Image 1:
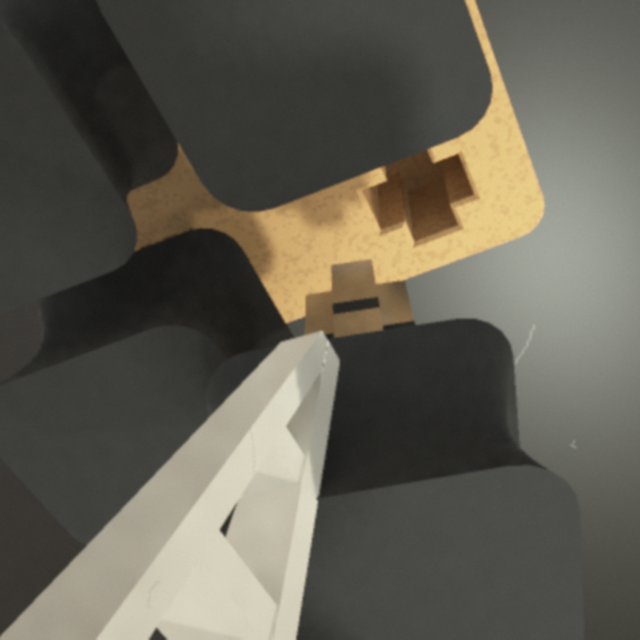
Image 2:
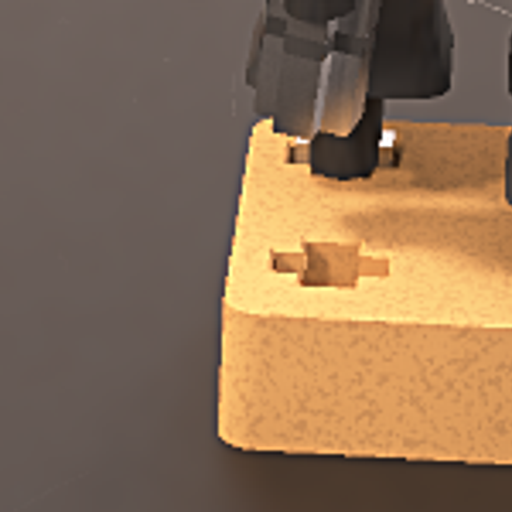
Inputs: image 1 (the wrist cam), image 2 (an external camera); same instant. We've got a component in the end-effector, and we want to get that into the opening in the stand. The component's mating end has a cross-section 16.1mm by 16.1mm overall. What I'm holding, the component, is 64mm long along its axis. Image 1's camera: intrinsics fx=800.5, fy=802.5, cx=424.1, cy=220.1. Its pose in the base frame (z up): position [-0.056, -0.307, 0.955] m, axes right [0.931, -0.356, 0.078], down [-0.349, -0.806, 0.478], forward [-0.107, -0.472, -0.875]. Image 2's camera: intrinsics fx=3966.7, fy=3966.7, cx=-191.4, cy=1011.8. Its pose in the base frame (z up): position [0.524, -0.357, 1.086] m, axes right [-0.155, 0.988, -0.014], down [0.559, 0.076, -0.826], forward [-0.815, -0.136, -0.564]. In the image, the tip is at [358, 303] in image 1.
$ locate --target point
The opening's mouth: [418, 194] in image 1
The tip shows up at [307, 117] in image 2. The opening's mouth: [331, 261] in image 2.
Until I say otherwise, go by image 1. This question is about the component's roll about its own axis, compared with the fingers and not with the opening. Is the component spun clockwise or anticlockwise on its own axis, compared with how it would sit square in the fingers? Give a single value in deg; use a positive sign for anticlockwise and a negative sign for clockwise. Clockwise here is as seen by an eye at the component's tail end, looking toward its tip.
-16

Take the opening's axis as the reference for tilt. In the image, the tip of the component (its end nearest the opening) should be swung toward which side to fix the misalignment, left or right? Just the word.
right

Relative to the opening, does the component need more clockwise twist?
No.

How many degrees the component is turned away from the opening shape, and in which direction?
16° clockwise

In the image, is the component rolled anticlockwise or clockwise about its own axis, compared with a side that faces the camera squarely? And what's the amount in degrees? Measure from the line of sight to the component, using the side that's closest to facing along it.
anticlockwise, 2 degrees

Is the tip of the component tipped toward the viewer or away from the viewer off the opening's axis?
away

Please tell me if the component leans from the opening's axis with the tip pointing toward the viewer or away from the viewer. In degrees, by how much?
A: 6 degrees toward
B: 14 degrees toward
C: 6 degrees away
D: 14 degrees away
C

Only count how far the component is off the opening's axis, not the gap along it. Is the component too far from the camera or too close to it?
Too far from the camera, by 9.8 mm.

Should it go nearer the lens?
Yes

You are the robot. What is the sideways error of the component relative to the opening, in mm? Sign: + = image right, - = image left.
-11.8 mm

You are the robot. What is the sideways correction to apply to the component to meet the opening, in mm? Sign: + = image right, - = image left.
+11.8 mm
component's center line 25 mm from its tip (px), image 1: [367, 391]
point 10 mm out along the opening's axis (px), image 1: [423, 221]
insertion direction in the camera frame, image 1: [-0.08, -0.48, 0.87]
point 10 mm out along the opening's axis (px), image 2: [335, 202]
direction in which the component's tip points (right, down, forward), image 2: [-0.06, 0.76, 0.64]
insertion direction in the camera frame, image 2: [0.01, 0.83, 0.56]
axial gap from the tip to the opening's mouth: 18.2 mm
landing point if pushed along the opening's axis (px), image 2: [300, 224]
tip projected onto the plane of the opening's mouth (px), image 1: [357, 247]
